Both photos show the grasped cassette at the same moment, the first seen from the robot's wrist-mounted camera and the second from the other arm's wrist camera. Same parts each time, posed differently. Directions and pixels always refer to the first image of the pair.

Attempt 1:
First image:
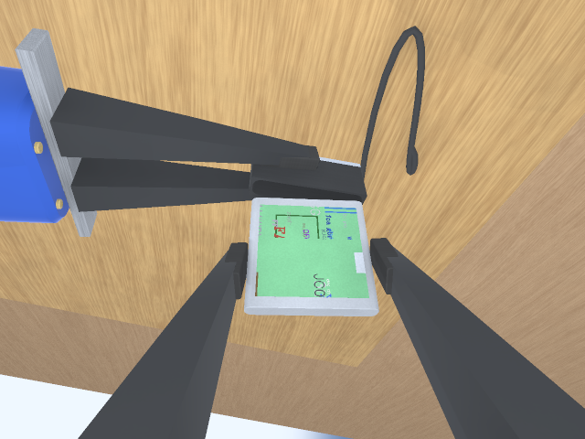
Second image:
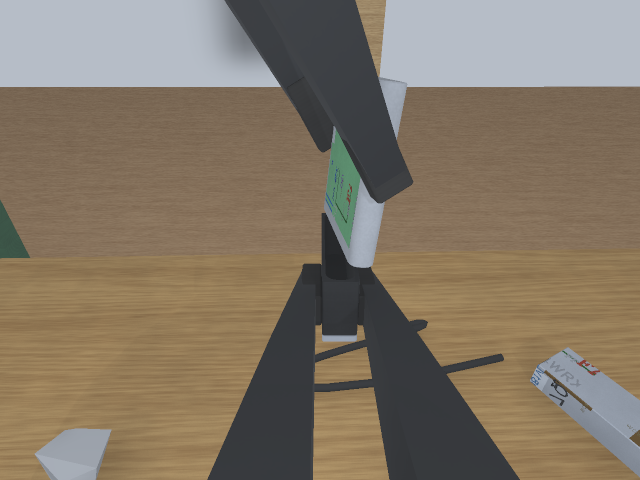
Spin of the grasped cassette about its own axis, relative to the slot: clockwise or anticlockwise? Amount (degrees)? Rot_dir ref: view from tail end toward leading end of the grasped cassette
Anticlockwise, 9 degrees
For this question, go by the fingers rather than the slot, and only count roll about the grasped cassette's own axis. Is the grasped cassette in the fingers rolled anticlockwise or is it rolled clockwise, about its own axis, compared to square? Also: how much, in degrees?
Clockwise, 5 degrees
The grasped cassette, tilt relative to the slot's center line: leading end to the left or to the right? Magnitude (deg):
Right, 1 degree
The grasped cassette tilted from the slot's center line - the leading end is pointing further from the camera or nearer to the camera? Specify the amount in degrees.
Nearer, 6 degrees
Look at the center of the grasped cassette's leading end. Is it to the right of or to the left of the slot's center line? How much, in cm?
Left, 0.1 cm

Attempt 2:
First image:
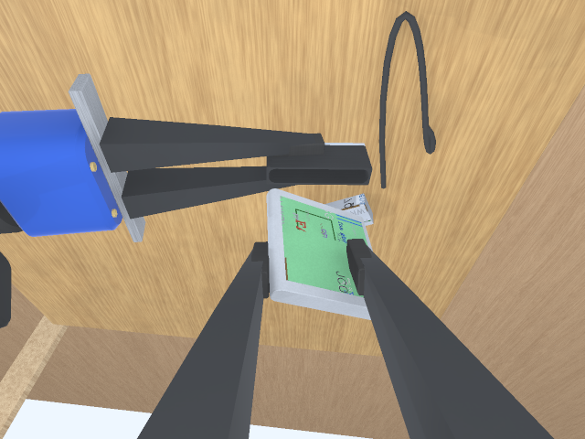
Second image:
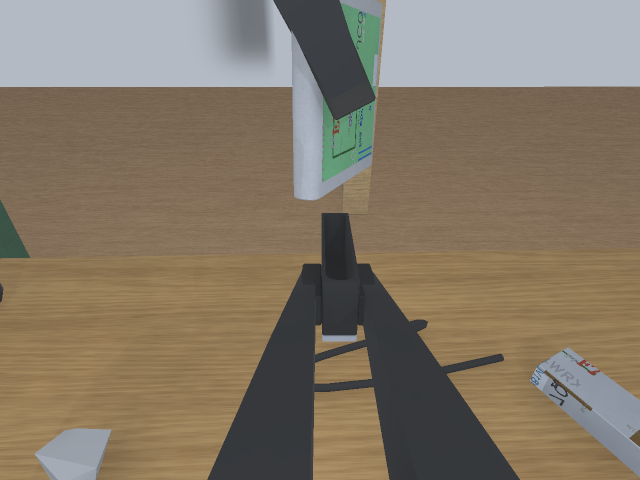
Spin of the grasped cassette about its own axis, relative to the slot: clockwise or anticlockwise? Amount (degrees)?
Clockwise, 25 degrees
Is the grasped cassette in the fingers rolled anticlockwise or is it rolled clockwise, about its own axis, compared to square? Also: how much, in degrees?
Clockwise, 29 degrees
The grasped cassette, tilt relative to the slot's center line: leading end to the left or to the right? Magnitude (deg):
Left, 2 degrees
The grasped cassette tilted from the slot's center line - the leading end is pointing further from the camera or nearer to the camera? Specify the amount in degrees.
Nearer, 1 degree
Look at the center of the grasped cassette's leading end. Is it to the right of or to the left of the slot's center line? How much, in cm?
Left, 0.3 cm

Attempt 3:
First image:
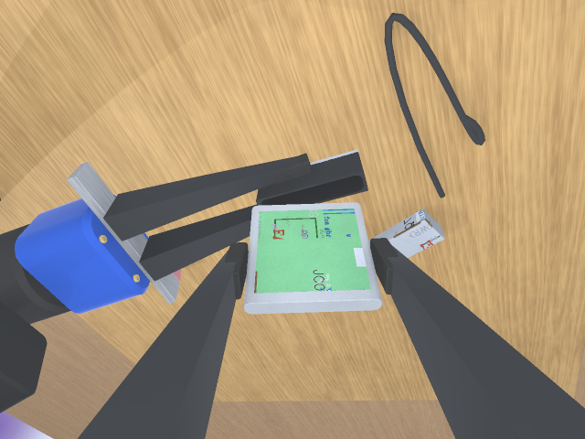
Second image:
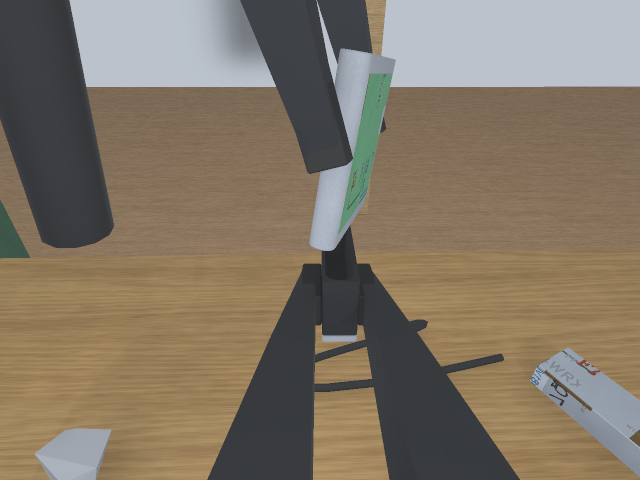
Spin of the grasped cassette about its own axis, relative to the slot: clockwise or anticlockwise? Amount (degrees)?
Clockwise, 17 degrees
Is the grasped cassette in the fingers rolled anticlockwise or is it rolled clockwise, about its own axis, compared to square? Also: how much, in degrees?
0 degrees
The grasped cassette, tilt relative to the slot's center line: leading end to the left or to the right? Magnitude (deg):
Left, 2 degrees
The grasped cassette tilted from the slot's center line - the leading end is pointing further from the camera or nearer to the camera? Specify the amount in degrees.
Nearer, 9 degrees
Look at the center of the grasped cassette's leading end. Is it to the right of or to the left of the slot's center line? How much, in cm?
Left, 0.3 cm
